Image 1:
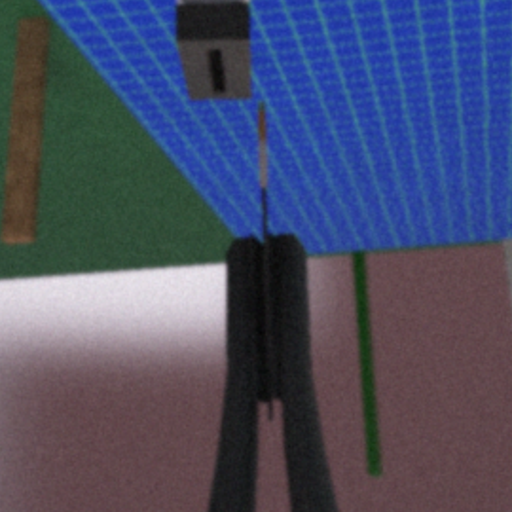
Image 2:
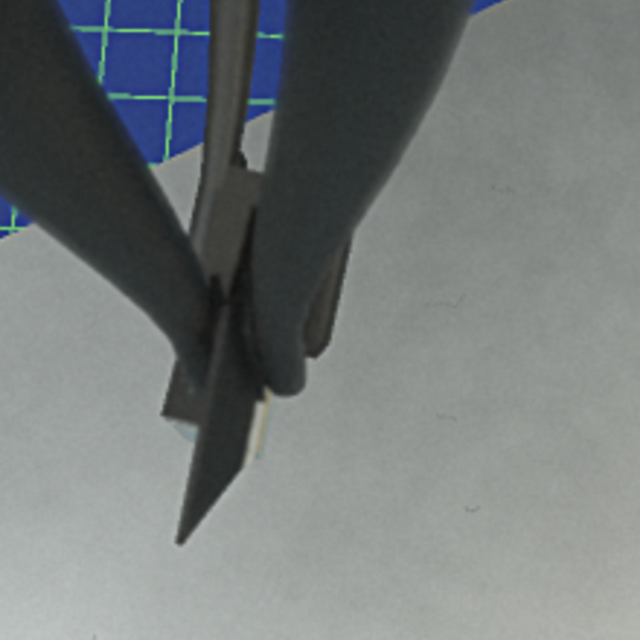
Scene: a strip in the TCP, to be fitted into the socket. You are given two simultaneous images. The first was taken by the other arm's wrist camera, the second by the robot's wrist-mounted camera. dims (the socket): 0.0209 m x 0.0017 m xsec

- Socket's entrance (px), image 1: [217, 72]
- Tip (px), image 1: [261, 105]
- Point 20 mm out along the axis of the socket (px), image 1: [219, 219]
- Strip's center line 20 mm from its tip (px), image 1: [265, 247]
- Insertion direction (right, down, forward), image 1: [-0.01, -0.94, 0.33]
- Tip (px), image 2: [274, 356]
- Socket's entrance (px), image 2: [235, 298]
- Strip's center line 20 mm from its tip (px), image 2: [243, 386]
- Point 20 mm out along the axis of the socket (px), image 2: [215, 255]
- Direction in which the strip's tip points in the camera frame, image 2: [0.15, -0.19, 0.97]
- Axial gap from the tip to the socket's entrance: 3.3 mm
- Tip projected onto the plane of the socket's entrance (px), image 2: [276, 361]
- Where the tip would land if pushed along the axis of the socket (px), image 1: [261, 83]

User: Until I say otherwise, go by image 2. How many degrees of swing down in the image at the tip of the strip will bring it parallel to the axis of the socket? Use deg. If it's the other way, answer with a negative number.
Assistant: +18

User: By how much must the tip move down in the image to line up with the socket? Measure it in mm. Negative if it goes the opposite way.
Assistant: -7.0

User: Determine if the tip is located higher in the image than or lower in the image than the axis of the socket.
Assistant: Lower

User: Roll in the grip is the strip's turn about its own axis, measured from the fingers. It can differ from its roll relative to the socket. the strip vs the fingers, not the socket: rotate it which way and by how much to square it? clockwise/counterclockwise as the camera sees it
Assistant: counterclockwise, 14°

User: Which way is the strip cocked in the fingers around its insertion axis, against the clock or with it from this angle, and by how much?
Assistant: With the clock, 14°

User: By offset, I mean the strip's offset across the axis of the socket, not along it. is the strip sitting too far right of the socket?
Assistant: yes

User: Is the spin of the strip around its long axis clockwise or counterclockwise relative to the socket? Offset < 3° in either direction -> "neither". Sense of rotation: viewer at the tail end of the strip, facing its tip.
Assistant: neither

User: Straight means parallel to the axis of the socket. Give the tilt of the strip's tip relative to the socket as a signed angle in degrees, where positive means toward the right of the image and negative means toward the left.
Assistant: +4°

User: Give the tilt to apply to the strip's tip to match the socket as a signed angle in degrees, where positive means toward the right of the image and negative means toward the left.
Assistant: -4°
